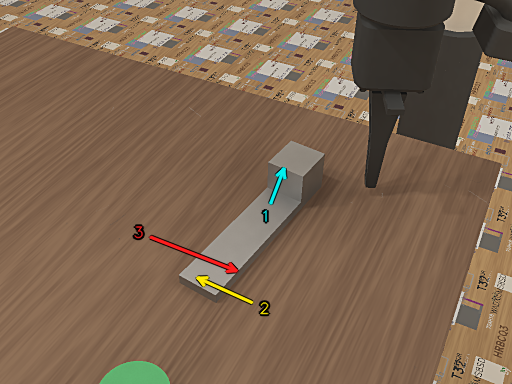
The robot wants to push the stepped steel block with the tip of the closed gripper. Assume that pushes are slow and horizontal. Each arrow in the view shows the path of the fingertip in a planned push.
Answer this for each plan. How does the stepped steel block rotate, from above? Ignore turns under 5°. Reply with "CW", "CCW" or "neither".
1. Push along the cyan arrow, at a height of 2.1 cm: neither
